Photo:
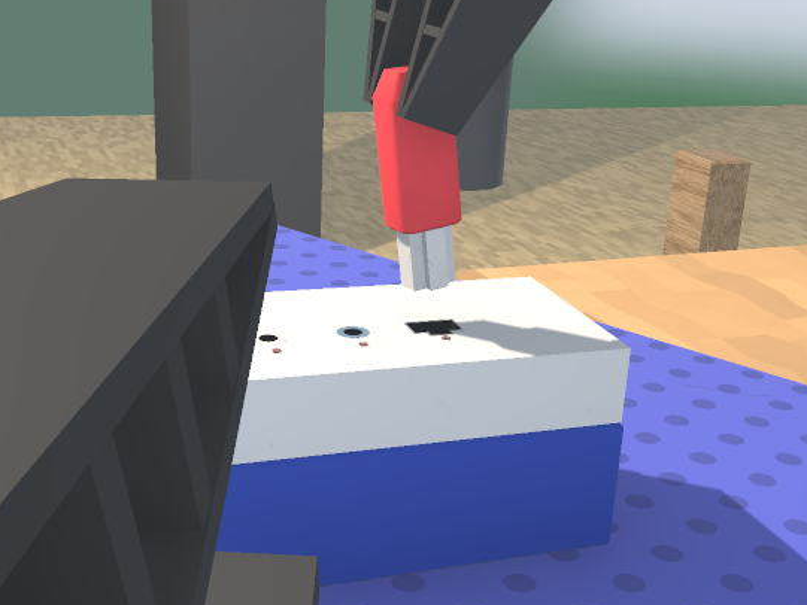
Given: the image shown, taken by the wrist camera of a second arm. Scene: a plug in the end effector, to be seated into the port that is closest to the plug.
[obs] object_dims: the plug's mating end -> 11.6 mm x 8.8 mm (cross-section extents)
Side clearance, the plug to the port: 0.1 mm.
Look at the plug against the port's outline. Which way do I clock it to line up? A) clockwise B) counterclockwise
A

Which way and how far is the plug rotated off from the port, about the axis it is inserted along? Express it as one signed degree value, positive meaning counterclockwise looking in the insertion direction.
+9°
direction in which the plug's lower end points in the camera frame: [0.09, 0.93, 0.35]
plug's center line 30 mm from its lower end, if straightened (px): [435, 161]
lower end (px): [428, 283]

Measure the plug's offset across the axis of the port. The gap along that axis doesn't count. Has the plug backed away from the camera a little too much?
Yes

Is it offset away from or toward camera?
Away
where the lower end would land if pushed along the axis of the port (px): [426, 319]

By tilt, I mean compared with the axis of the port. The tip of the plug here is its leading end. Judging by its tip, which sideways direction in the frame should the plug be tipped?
Left

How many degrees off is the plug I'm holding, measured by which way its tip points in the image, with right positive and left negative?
8°

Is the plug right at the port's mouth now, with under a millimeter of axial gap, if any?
no
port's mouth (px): [433, 326]
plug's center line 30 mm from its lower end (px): [418, 162]
